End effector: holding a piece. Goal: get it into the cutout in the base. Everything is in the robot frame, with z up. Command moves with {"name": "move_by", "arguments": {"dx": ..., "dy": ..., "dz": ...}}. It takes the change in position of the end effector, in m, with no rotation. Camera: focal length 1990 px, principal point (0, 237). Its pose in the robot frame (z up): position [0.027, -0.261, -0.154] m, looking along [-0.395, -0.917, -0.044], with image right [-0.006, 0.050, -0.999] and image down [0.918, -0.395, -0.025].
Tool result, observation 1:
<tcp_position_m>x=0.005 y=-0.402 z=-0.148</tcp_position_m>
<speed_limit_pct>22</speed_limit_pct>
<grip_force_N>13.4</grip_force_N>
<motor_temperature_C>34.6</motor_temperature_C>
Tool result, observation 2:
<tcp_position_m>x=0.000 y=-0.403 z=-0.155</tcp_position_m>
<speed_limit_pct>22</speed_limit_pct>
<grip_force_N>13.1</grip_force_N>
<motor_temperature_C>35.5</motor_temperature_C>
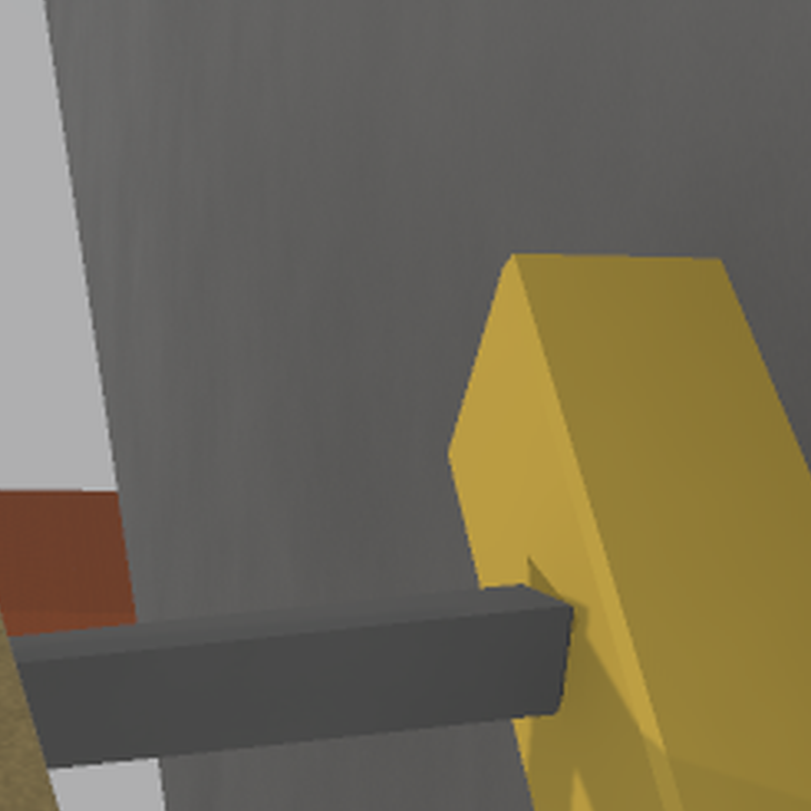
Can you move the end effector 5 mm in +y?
{"name": "move_by", "arguments": {"dx": 0.000, "dy": 0.005, "dz": 0.000}}
